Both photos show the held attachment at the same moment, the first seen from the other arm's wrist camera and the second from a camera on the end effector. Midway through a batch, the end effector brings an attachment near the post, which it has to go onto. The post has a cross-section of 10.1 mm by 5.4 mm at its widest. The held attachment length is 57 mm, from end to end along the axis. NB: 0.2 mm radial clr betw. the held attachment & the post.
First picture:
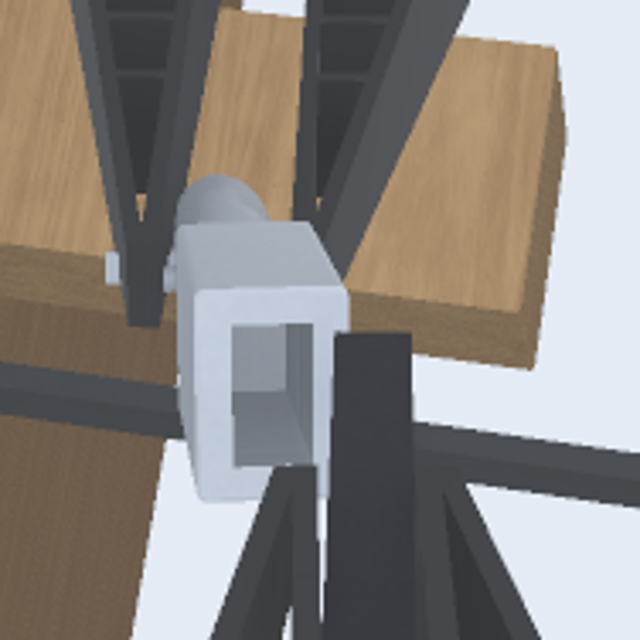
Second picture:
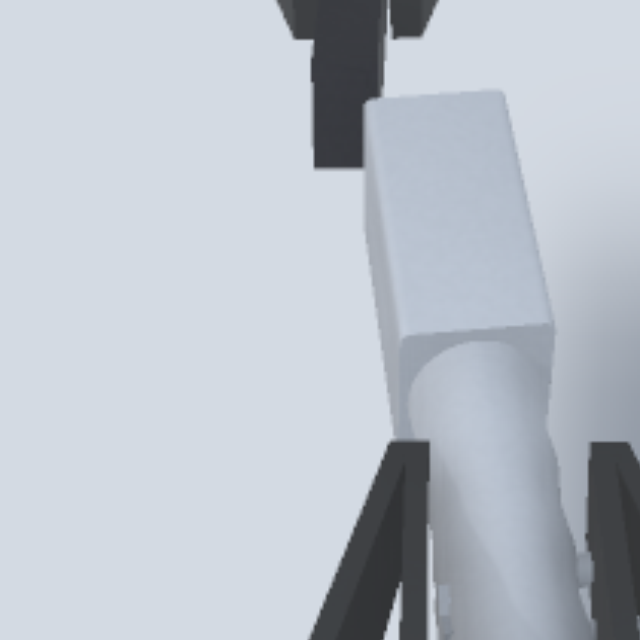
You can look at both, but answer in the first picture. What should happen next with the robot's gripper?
Swing the attachment's rear end 7 degrees right and 18 degrees toward the camera, pivoting on its leading end. Move the attachment 7.1 mm right and 2.8 mm toward the camera. Then slide it straight on.
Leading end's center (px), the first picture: (272, 395)
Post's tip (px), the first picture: (372, 392)
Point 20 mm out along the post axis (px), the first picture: (374, 251)
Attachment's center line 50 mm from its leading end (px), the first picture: (222, 252)
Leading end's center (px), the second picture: (432, 161)
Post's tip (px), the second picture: (345, 115)
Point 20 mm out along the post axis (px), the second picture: (333, 238)
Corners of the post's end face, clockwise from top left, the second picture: (311, 60), (377, 60), (378, 169), (313, 169)
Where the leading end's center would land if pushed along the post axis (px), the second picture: (432, 142)
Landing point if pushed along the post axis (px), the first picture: (270, 420)
